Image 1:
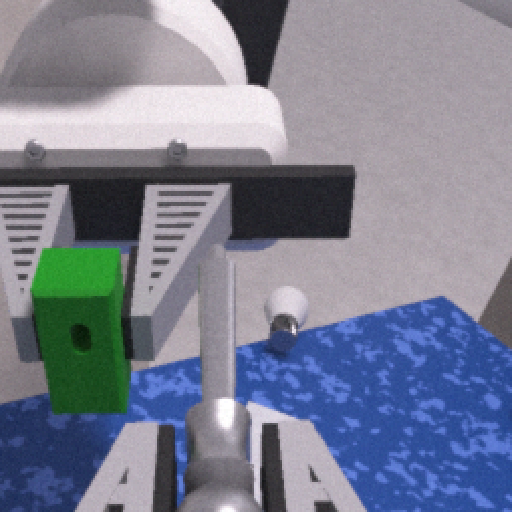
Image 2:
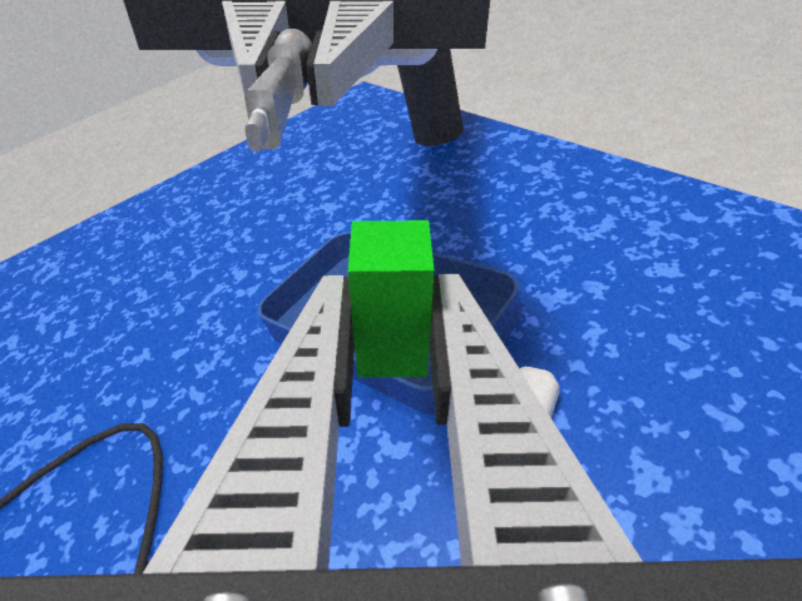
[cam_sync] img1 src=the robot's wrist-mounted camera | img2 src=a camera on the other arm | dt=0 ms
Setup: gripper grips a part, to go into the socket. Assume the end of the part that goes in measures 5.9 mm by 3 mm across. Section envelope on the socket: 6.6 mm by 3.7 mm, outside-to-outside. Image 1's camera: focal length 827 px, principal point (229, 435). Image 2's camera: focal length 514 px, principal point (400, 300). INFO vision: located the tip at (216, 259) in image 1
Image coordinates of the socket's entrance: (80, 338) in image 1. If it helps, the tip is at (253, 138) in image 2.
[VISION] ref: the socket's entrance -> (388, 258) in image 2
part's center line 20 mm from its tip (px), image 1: (217, 337)
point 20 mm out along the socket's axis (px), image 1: (66, 407)
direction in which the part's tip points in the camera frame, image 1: [-0.02, -0.71, 0.71]
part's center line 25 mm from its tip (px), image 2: (275, 95)
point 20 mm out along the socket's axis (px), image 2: (388, 205)
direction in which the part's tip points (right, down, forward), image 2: [0.02, 0.64, -0.77]
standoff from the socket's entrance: 10.0 mm
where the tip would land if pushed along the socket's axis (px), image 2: (243, 163)
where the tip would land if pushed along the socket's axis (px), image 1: (216, 229)
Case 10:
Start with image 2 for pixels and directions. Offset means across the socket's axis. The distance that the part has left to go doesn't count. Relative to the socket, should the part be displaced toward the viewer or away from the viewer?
Away from the viewer
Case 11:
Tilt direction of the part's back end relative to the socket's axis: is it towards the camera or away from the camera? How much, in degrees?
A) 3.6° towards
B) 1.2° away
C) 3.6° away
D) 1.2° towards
C
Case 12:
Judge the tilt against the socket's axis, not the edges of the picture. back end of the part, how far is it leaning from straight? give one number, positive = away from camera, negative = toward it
+3.6°
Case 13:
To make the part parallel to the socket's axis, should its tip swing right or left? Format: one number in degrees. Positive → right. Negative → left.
1.0
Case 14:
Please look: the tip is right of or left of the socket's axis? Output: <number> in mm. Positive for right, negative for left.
-29.7
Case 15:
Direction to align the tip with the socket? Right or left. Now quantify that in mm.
29.7 mm right
